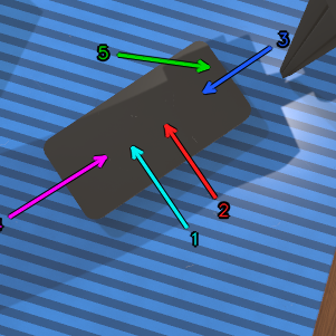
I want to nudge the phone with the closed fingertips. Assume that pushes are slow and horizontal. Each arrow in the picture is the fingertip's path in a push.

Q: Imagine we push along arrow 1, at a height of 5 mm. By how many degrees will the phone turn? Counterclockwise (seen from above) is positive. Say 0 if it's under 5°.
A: -19
